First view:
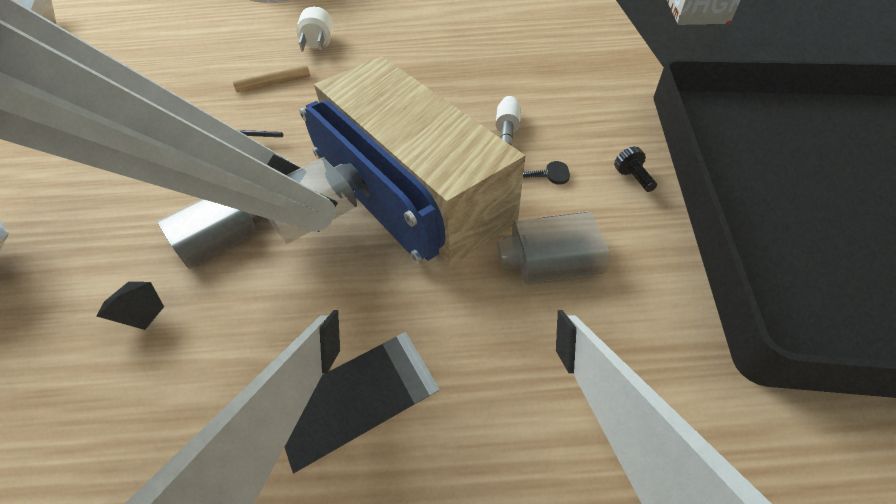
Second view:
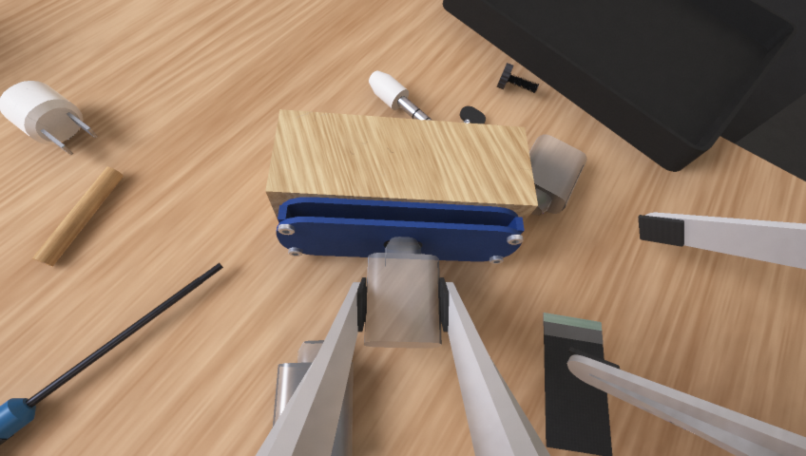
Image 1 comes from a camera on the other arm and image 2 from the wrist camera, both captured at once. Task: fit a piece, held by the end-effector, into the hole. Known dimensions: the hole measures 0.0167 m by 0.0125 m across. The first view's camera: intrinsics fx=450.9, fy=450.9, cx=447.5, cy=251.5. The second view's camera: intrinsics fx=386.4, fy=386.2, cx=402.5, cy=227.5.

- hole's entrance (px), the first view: (359, 182)
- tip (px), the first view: (356, 173)
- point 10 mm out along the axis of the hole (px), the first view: (339, 192)
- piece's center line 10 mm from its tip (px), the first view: (336, 183)
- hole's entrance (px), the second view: (403, 245)
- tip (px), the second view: (403, 240)
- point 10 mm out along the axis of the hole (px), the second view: (403, 267)
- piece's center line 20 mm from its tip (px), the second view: (403, 288)
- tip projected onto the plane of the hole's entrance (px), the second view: (403, 240)
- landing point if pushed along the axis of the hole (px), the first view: (356, 173)
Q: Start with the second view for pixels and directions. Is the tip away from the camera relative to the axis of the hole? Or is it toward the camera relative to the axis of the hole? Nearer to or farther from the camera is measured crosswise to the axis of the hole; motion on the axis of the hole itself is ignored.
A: toward
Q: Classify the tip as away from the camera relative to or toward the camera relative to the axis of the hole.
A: toward
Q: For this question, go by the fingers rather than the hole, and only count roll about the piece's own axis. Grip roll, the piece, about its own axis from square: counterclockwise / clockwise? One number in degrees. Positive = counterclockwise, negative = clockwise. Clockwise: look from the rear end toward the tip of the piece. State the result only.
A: -6
